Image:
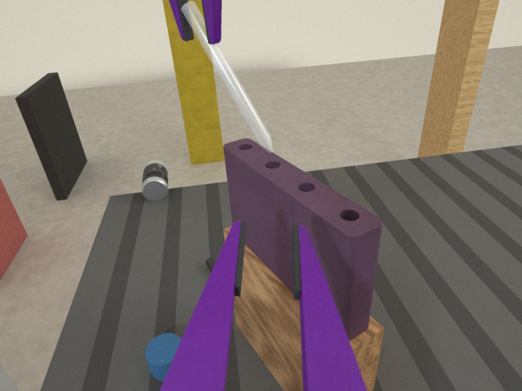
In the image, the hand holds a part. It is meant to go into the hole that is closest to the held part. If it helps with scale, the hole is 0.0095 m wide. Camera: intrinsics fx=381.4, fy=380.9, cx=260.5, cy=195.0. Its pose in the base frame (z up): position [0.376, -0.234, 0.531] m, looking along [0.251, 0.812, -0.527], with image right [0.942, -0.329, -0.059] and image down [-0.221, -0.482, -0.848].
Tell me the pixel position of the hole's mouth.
[272, 165]
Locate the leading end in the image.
[271, 152]
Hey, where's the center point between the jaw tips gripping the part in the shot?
[200, 41]
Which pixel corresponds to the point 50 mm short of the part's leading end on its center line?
[229, 79]
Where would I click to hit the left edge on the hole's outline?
[264, 165]
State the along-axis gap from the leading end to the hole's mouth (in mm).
7.3 mm
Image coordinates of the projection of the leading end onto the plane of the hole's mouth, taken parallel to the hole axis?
[272, 163]
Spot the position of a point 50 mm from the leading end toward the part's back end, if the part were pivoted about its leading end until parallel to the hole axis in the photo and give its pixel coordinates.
[267, 68]
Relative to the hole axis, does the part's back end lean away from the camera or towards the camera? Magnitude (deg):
Away, 23.3°
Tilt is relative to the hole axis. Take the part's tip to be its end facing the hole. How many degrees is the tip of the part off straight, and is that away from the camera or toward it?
23.3°, toward the camera
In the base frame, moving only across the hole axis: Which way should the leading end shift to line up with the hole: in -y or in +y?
-y
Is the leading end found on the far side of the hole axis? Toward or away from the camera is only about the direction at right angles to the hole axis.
Yes
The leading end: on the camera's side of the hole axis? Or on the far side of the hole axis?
Far side
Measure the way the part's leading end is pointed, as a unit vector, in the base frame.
[0.31, -0.48, -0.82]
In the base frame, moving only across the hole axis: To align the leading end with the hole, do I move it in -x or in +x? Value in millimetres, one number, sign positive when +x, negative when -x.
-0.6
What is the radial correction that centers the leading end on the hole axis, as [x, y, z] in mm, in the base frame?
[-0.6, -2.7, 0.0]
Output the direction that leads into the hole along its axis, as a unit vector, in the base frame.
[0.00, 0.00, -1.00]
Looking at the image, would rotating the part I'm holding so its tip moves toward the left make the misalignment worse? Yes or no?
No
